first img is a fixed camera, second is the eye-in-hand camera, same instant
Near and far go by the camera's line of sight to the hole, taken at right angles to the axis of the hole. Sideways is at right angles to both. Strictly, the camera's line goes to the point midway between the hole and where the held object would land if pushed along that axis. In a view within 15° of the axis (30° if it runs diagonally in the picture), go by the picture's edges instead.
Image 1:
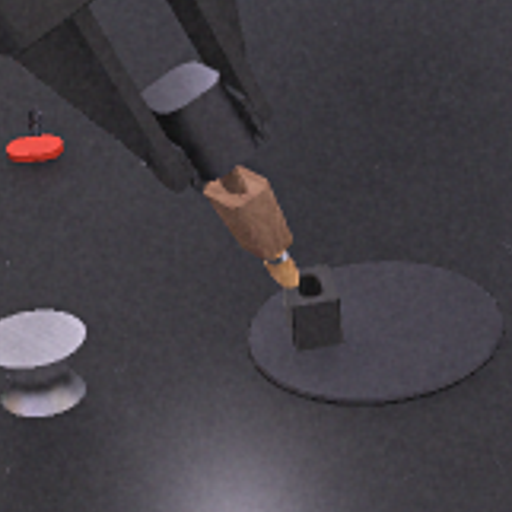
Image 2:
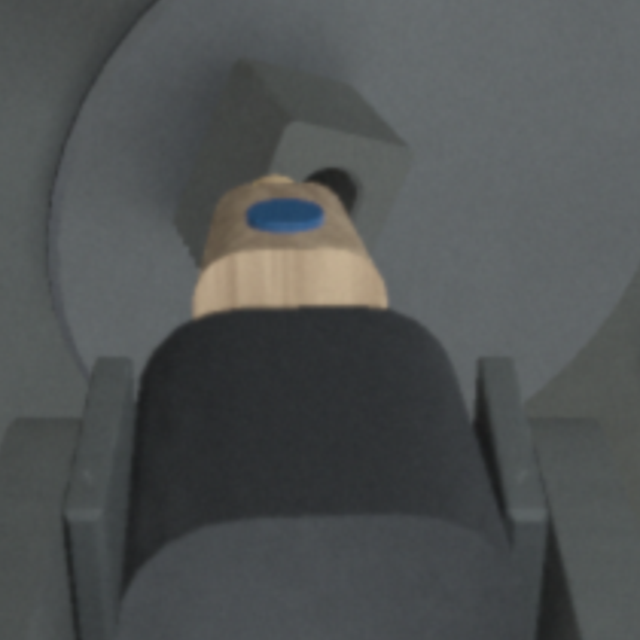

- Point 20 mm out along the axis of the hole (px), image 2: (393, 332)
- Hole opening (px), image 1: (309, 285)
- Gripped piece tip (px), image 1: (289, 281)
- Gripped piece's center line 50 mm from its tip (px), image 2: (300, 492)
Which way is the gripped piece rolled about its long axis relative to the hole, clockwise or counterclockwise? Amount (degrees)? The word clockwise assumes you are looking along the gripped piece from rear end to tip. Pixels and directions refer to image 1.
Counterclockwise, 21.3 deg
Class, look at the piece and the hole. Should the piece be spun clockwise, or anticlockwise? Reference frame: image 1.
clockwise
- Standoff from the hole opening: 2.4 mm
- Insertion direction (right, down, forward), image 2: [-0.35, -0.50, 0.79]
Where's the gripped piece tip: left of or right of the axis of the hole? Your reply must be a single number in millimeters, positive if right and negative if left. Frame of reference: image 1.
-6.0
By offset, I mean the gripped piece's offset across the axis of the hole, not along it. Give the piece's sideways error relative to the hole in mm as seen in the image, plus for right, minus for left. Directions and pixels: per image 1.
-6.0 mm
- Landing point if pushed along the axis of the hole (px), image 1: (289, 287)
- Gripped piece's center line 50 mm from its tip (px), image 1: (214, 150)
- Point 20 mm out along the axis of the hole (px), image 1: (302, 229)
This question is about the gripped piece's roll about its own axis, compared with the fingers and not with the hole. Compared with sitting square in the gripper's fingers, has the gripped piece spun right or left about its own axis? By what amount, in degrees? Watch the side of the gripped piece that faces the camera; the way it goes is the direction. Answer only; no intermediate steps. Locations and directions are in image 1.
Right, 0.2 deg
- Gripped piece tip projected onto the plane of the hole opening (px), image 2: (265, 213)
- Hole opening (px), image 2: (315, 227)
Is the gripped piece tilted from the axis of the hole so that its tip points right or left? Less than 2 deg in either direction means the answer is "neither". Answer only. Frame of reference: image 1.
Right
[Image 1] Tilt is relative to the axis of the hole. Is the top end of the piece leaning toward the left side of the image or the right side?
Left side
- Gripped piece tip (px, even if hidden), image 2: (273, 224)
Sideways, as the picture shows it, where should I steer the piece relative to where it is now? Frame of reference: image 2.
Further right
